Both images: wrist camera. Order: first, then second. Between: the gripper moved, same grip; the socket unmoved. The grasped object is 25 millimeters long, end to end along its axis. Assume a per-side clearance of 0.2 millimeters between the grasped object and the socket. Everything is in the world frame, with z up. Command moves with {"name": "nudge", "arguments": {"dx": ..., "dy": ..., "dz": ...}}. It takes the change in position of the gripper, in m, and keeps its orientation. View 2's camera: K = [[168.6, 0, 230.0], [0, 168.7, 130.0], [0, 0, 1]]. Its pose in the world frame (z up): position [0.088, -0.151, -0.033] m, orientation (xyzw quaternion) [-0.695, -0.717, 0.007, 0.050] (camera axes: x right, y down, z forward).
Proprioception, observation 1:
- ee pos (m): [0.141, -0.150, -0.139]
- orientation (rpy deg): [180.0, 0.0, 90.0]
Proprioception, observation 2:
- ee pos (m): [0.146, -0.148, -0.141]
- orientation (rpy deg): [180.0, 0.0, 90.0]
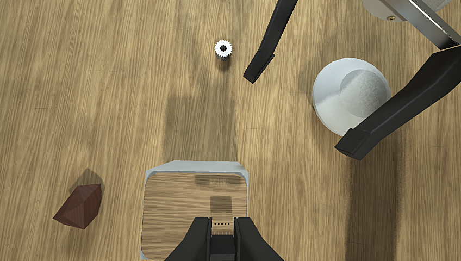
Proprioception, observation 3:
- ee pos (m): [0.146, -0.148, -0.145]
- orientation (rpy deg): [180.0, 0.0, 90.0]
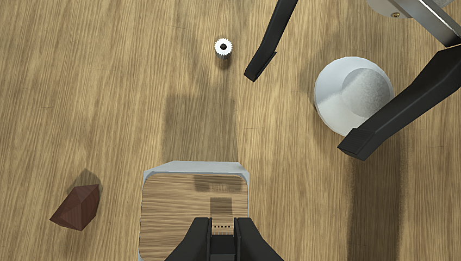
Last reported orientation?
[180.0, 0.0, 90.0]
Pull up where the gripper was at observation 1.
[0.141, -0.150, -0.139]
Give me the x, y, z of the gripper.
[0.146, -0.148, -0.145]
